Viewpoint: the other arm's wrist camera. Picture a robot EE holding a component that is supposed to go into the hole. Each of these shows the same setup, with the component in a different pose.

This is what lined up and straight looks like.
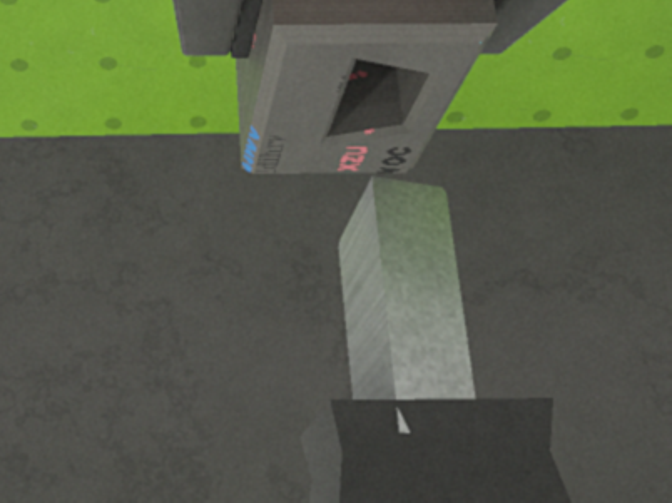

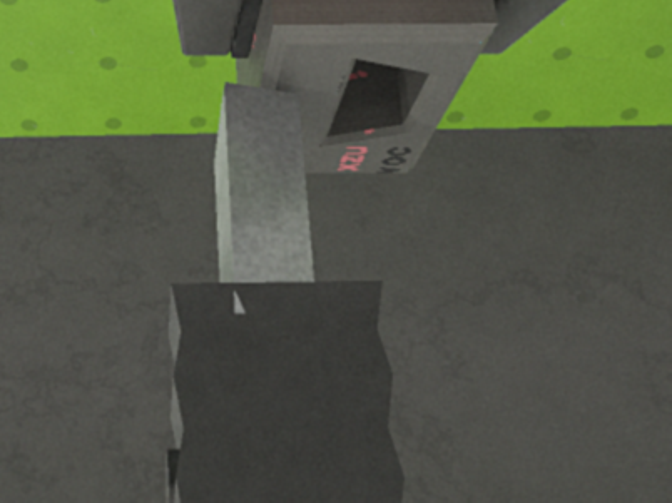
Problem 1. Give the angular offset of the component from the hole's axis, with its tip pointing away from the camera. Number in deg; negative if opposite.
0
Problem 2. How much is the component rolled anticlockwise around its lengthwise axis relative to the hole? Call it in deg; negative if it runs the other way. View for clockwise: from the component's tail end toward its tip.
1
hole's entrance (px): (379, 105)
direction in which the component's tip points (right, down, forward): [-0.01, -0.89, 0.45]

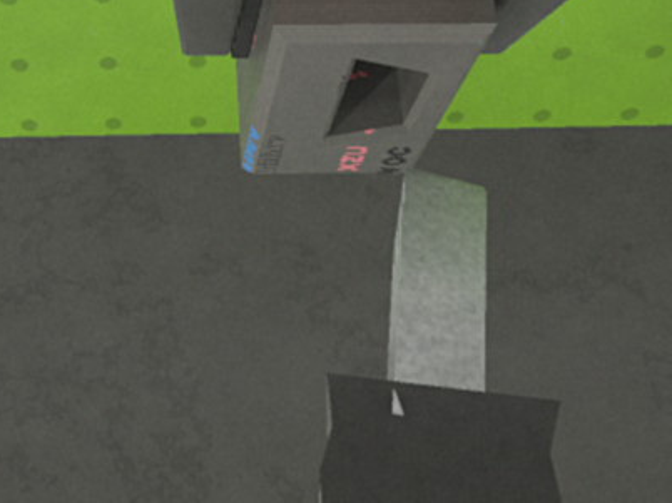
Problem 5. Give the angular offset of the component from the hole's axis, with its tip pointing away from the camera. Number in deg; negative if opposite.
5
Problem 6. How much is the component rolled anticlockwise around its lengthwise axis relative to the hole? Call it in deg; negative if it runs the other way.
9
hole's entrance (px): (379, 105)
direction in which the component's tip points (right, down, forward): [0.16, -0.86, 0.48]

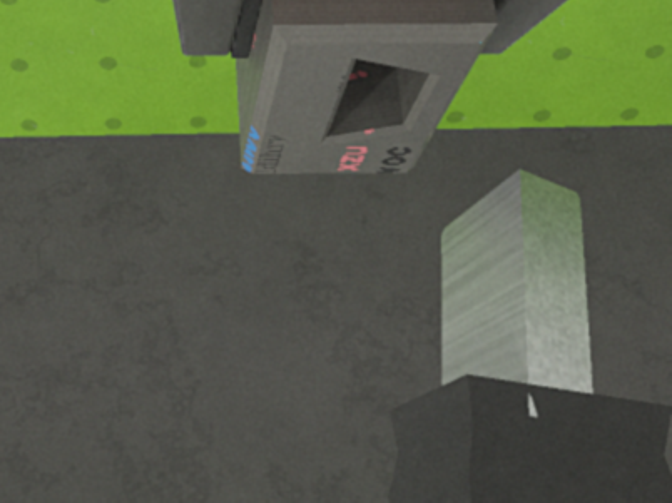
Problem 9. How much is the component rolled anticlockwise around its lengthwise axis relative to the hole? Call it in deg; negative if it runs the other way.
-9
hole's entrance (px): (379, 105)
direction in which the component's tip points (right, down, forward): [0.12, -0.89, 0.44]

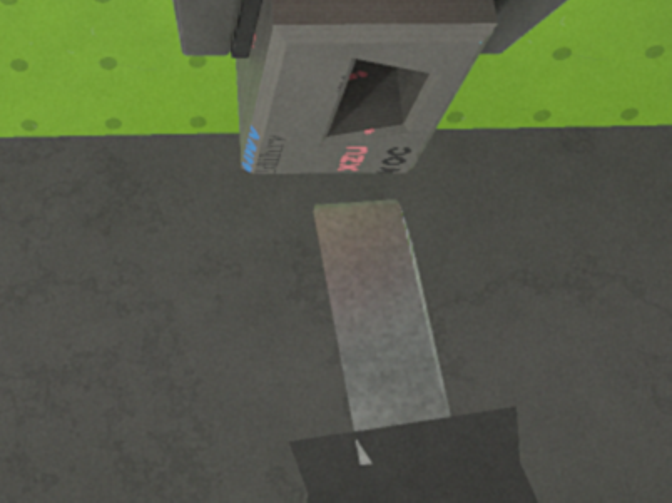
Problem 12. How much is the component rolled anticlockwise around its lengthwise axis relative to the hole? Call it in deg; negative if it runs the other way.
18
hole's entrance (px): (379, 105)
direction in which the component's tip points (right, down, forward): [-0.10, -0.89, 0.45]

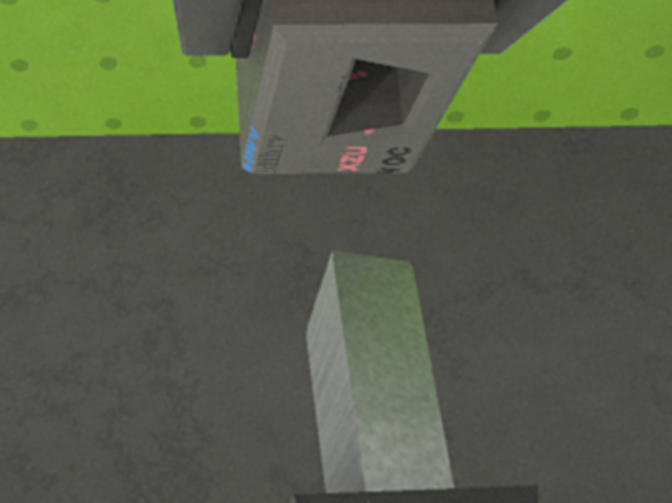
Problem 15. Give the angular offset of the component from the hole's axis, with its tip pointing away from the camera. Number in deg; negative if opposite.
6
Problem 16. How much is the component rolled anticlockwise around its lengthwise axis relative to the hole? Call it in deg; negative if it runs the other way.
0
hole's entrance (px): (379, 105)
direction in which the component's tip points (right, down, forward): [-0.03, -0.84, 0.55]
